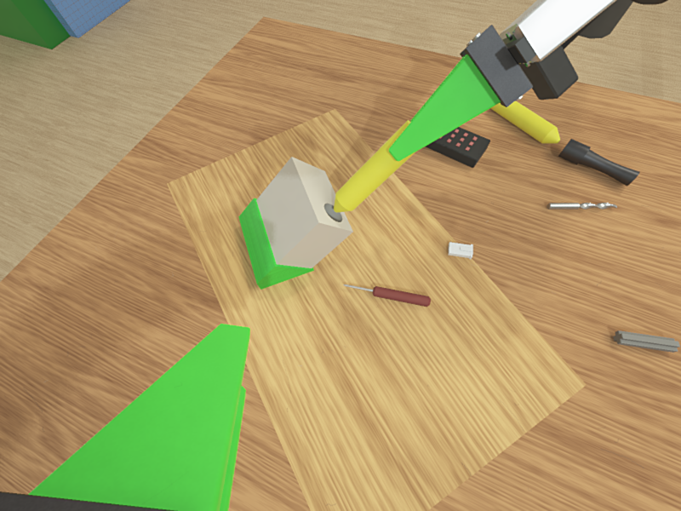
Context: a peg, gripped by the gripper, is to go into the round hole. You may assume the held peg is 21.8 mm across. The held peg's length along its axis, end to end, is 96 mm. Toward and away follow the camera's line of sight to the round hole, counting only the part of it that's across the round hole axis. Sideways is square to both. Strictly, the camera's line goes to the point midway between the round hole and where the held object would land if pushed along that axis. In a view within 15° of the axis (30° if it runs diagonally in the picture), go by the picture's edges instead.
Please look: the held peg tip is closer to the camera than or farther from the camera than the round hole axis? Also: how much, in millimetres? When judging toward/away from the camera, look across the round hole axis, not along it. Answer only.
0 mm
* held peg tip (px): (335, 210)
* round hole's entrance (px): (333, 212)
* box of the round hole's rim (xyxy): [324, 203, 342, 222]
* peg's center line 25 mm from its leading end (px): (354, 192)
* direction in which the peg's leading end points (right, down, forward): [-0.66, 0.56, 0.51]
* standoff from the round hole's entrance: 3 mm
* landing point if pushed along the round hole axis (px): (333, 212)
